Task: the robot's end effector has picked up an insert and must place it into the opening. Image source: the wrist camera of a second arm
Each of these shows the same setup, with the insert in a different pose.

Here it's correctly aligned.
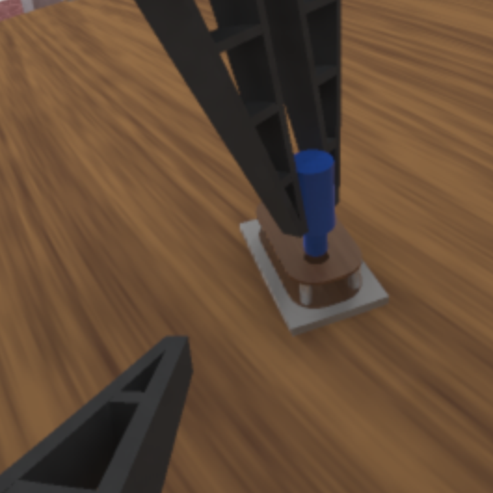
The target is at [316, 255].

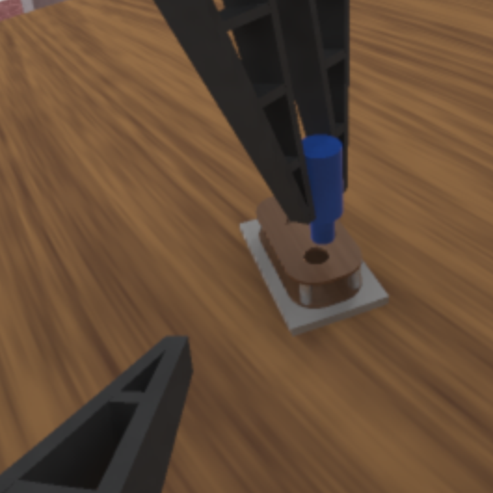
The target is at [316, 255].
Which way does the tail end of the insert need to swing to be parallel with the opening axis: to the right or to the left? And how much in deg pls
0 degrees
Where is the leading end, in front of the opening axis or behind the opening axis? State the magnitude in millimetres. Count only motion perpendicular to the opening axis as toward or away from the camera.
In front, 1.2 mm
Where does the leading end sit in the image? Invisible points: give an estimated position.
[323, 237]
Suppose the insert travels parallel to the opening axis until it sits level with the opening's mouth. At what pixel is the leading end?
[323, 257]

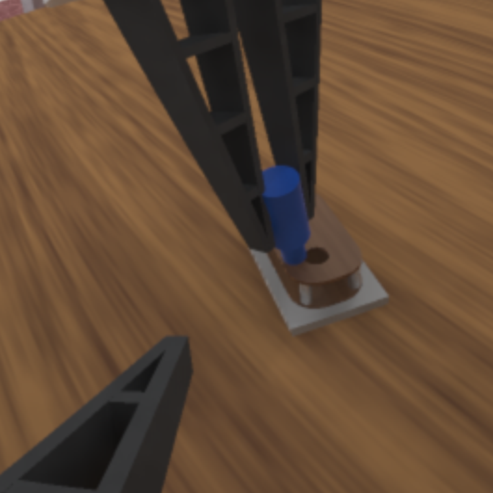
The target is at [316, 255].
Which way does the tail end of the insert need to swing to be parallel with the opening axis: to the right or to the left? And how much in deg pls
Right, 5 degrees
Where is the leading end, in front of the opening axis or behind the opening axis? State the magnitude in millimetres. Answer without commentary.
In front, 1.7 mm
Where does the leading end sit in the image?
[294, 256]
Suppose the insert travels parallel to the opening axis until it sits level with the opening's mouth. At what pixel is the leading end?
[295, 259]

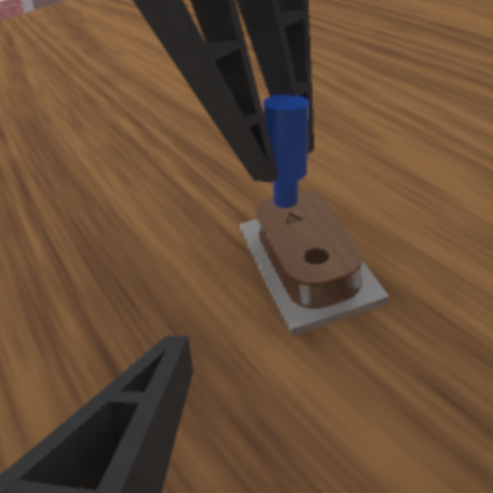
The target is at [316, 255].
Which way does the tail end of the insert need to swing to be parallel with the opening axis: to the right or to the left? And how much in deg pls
Left, 5 degrees
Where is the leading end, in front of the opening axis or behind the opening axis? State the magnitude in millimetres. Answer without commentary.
Behind, 6.3 mm
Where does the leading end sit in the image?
[285, 202]
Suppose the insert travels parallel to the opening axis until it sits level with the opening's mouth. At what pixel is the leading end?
[289, 247]

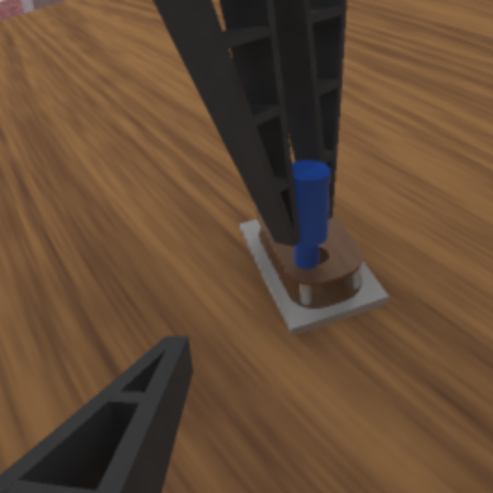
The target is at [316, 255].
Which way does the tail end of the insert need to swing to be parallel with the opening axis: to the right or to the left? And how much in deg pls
Left, 4 degrees
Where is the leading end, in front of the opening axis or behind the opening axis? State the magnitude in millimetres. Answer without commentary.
In front, 4.4 mm
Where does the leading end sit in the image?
[306, 262]
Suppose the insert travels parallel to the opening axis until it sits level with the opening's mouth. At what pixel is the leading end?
[306, 263]

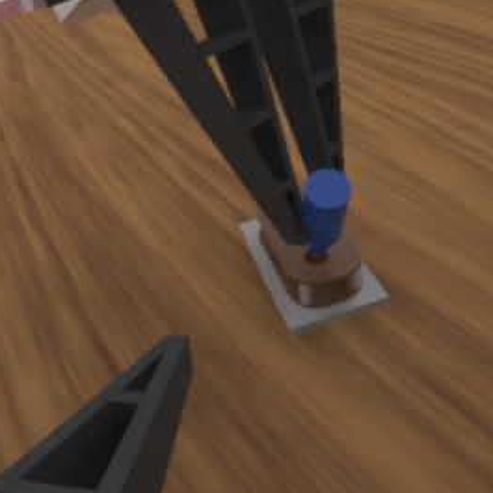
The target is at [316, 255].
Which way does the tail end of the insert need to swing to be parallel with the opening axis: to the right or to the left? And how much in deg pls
Left, 6 degrees
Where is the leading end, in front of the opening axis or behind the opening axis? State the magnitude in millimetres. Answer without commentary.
Behind, 2.8 mm
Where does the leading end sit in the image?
[318, 243]
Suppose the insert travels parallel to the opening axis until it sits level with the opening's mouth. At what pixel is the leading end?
[319, 250]

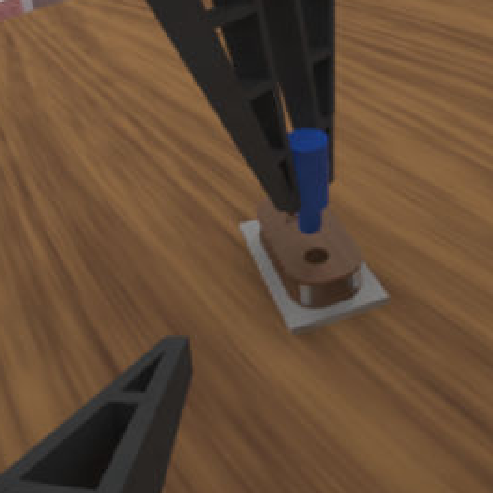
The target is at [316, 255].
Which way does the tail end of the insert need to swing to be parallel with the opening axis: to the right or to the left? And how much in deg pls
Left, 1 degree
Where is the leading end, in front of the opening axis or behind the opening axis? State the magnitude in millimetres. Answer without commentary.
Behind, 8.2 mm
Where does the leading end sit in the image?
[309, 226]
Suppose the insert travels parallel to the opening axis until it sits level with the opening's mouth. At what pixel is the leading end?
[310, 242]

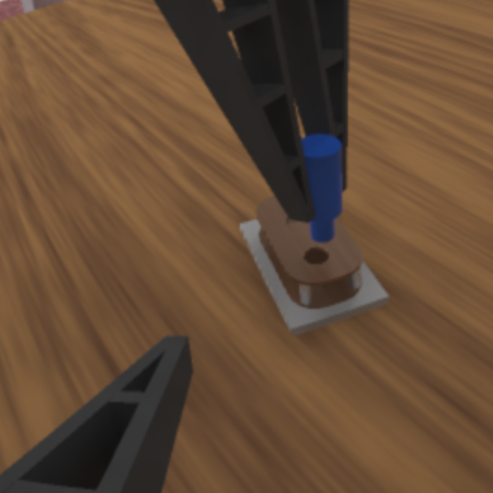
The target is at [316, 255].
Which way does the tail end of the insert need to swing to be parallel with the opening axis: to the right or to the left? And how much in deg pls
0 degrees
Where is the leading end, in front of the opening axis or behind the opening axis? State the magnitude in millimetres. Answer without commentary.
Behind, 1.0 mm
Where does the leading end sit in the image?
[322, 235]
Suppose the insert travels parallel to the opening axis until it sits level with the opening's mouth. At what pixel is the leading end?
[323, 253]
